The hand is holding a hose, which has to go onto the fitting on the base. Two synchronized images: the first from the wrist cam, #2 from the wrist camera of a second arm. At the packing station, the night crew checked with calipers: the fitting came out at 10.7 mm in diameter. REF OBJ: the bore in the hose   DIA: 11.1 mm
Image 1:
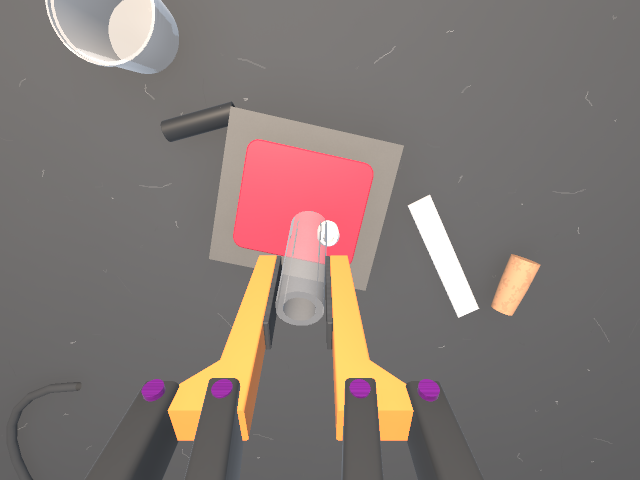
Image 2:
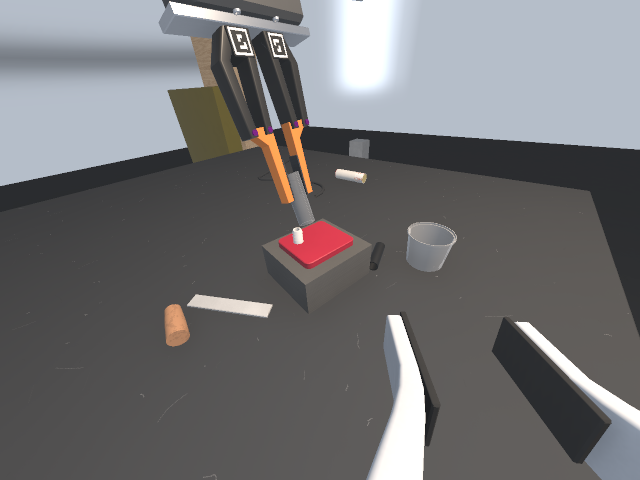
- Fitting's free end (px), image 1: (328, 237)
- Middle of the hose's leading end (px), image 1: (309, 226)
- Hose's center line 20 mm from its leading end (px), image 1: (306, 253)
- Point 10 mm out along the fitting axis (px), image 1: (329, 242)
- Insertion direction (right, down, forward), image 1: [0.00, -0.24, 0.97]
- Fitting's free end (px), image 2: (297, 229)
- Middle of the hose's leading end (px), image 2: (307, 222)
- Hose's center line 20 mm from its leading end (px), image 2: (300, 204)
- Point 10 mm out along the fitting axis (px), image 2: (296, 220)
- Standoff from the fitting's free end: 5.5 mm
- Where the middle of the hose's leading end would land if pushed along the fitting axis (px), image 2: (307, 227)
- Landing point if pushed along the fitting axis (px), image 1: (309, 223)

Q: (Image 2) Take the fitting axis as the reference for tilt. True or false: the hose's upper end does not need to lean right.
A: false

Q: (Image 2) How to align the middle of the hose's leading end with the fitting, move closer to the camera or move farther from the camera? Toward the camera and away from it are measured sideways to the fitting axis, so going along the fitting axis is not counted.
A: Closer

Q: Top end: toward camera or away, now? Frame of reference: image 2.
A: away

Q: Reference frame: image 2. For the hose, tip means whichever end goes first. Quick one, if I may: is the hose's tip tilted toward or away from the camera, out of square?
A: Toward
